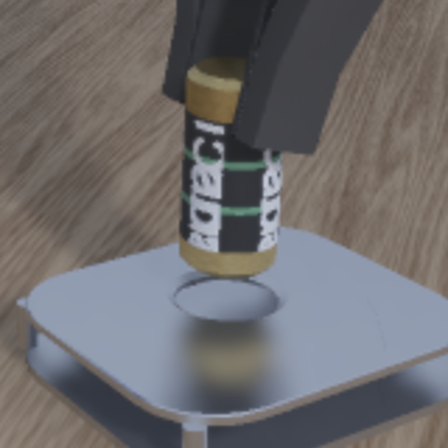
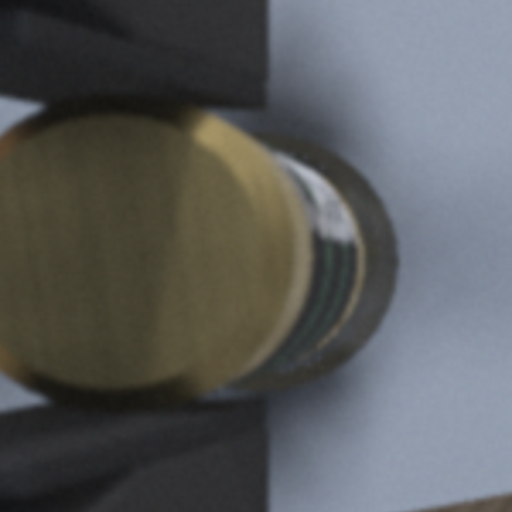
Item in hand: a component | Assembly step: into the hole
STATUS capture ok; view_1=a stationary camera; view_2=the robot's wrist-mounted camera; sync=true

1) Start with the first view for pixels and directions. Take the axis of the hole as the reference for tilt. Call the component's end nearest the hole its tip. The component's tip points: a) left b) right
a
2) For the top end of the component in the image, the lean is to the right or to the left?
right
